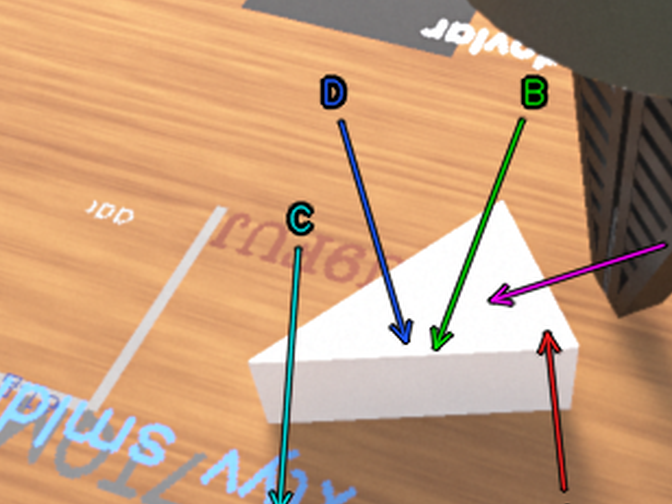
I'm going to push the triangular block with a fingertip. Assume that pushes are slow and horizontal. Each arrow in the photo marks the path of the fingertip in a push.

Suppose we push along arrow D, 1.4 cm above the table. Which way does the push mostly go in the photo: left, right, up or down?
down

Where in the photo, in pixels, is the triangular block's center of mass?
(447, 332)

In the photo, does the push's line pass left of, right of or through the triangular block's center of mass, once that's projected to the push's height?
Left of it

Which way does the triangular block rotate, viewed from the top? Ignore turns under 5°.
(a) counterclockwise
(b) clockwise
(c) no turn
a
